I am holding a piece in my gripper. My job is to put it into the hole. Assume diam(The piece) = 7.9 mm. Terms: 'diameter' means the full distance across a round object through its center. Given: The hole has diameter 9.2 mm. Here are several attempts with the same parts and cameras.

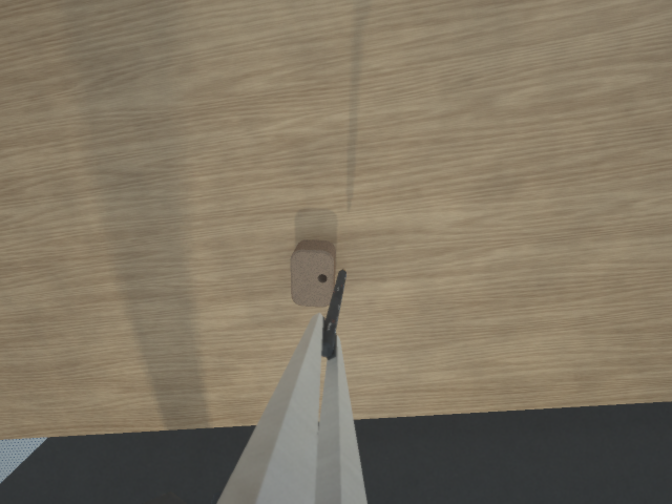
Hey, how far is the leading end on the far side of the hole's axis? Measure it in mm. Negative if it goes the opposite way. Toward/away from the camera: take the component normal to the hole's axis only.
-18

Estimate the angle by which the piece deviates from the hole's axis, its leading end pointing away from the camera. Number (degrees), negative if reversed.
6

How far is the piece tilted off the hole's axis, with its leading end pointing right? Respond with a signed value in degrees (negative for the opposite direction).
3

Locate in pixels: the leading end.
(343, 268)

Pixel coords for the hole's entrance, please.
(322, 278)

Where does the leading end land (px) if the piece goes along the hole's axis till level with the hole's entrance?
(344, 265)

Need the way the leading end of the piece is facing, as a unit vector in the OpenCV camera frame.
[0.09, -0.24, 0.97]

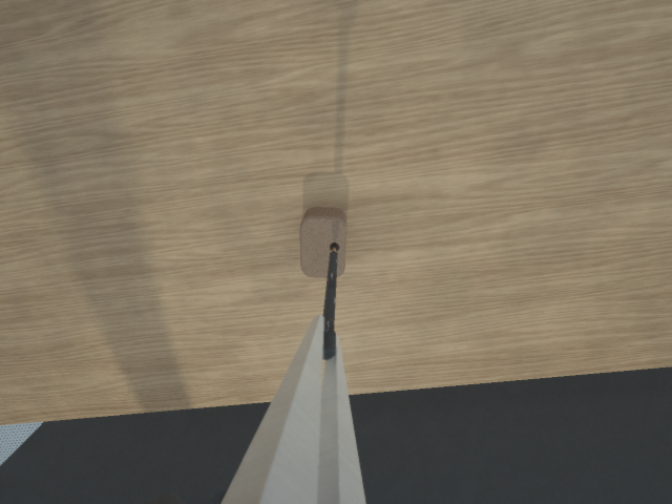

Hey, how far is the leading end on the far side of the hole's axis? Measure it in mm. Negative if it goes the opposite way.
0

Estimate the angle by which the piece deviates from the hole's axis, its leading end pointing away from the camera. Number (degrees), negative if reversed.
0

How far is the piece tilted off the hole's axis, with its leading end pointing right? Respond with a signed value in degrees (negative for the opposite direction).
0

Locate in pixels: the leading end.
(334, 247)

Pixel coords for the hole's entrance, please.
(334, 247)

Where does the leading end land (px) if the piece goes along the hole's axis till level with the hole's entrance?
(334, 247)

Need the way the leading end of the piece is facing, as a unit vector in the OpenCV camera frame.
[0.03, -0.39, 0.92]

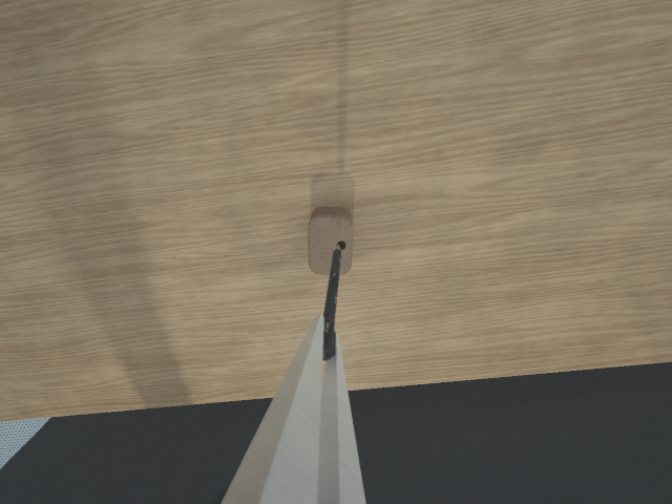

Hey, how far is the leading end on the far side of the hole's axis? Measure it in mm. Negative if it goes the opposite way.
-4

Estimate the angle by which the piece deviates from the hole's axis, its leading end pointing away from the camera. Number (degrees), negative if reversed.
-1

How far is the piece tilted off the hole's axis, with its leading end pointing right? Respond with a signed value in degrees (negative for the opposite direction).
2

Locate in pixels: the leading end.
(338, 245)

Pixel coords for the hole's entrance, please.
(341, 245)

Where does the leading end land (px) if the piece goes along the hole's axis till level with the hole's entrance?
(338, 241)

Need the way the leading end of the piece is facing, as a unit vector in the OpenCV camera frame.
[0.06, -0.41, 0.91]

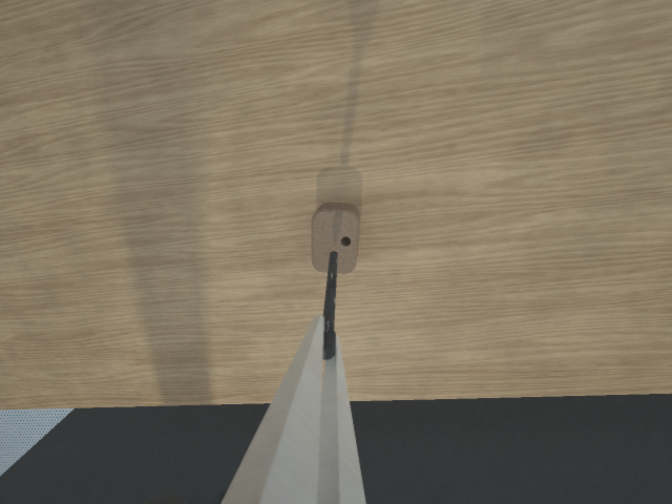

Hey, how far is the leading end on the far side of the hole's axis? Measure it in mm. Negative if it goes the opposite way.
8

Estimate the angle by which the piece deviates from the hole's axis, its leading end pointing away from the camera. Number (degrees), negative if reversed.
-2

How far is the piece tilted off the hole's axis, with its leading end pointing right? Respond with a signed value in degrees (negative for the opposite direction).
-5

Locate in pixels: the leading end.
(334, 247)

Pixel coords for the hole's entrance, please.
(345, 241)

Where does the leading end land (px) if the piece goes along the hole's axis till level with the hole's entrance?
(334, 247)

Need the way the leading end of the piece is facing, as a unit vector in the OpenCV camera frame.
[0.03, -0.39, 0.92]

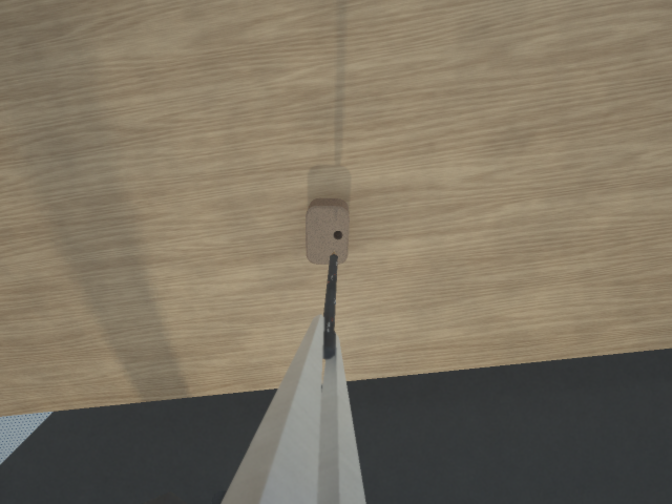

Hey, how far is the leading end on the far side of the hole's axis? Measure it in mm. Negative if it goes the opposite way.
8

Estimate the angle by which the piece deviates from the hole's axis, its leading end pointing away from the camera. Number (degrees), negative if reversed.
1

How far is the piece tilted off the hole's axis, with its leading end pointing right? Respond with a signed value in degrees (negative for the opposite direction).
1

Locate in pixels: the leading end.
(334, 250)

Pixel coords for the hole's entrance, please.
(337, 235)

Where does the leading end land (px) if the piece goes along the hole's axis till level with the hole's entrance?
(334, 242)

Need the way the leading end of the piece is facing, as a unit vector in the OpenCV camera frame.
[0.02, -0.37, 0.93]

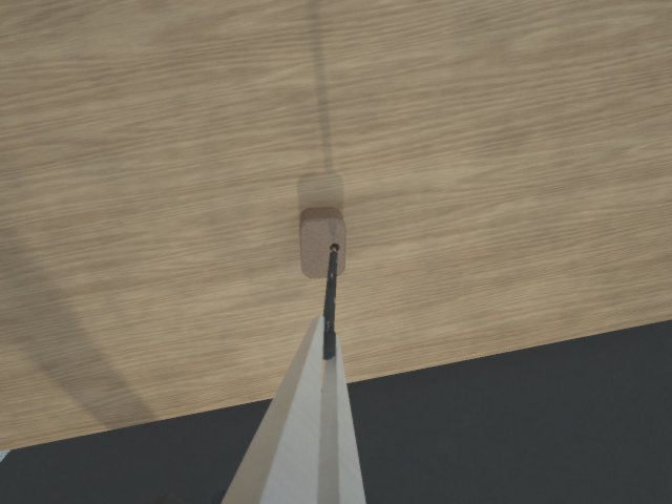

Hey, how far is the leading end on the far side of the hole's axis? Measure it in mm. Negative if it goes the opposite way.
-1

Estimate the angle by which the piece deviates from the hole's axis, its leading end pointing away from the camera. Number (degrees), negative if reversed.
5

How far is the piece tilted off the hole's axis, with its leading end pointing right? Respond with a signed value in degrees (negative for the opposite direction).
6

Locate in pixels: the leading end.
(334, 247)

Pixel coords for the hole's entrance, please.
(334, 247)

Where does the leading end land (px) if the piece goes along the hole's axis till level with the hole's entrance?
(334, 246)

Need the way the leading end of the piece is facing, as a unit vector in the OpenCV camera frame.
[0.03, -0.39, 0.92]

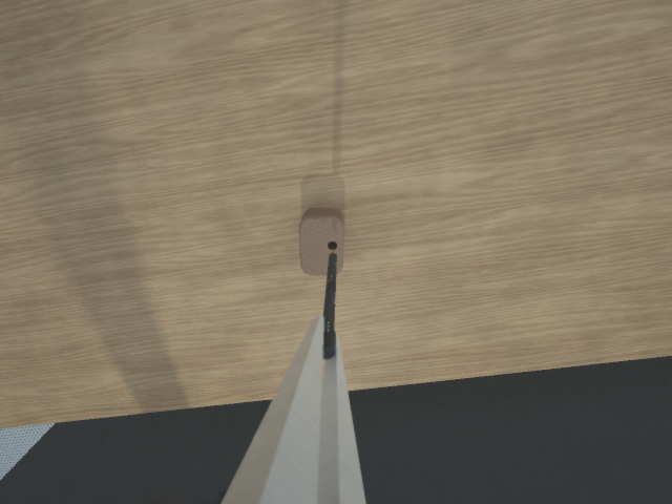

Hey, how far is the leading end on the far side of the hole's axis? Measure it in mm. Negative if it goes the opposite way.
-1

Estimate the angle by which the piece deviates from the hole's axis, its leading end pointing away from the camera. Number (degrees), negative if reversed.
1

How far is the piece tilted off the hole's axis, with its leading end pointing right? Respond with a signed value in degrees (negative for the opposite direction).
0

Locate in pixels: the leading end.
(333, 249)

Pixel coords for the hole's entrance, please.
(332, 245)

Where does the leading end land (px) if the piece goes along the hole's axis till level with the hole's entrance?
(333, 244)

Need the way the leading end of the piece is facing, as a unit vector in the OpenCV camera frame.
[0.02, -0.38, 0.93]

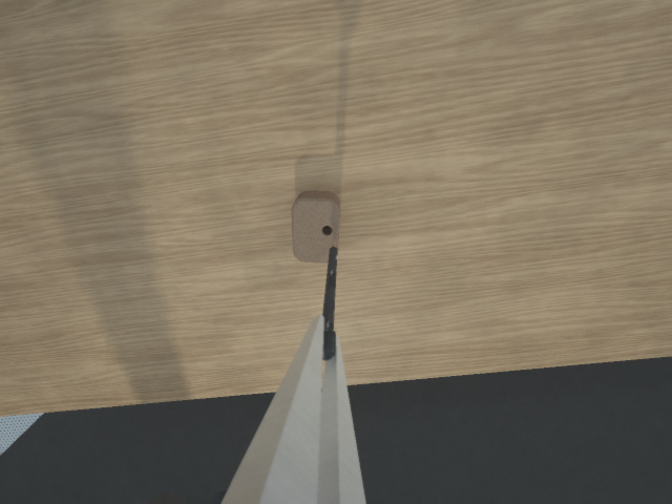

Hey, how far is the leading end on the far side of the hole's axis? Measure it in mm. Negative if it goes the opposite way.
10

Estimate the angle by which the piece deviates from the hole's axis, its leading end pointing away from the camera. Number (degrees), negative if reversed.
-2

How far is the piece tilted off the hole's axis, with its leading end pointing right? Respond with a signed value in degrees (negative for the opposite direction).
0

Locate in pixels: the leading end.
(334, 242)

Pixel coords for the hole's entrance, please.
(327, 230)

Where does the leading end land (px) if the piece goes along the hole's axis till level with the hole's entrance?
(334, 242)

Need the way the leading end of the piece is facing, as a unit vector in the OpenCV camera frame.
[0.03, -0.43, 0.90]
